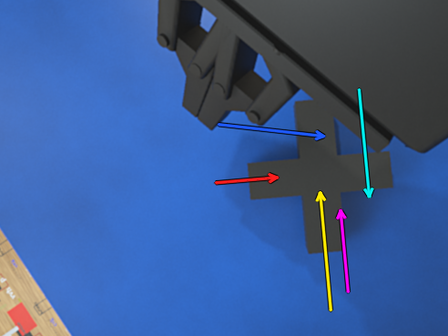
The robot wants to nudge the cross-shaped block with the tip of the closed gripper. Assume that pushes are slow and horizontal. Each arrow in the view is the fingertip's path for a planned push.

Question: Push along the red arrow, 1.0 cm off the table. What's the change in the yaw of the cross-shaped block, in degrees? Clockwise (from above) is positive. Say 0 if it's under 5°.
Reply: 0
